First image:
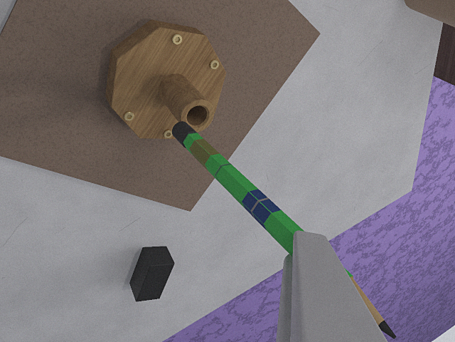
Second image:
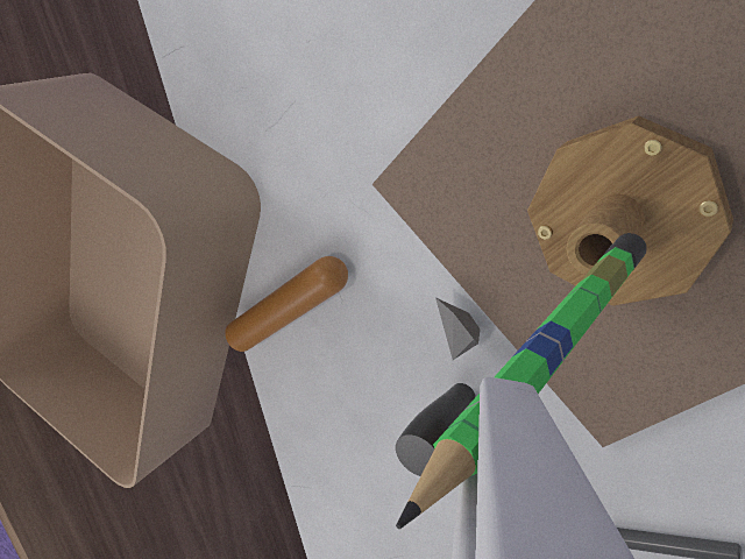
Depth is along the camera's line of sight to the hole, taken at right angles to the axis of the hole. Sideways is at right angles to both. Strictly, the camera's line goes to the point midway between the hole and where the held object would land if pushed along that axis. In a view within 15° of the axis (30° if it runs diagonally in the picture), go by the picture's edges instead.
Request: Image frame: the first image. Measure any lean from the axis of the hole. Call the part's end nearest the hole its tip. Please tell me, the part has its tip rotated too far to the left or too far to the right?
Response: Too far to the left.
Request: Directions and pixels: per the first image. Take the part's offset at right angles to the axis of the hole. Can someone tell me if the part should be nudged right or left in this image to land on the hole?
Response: It should be nudged right.
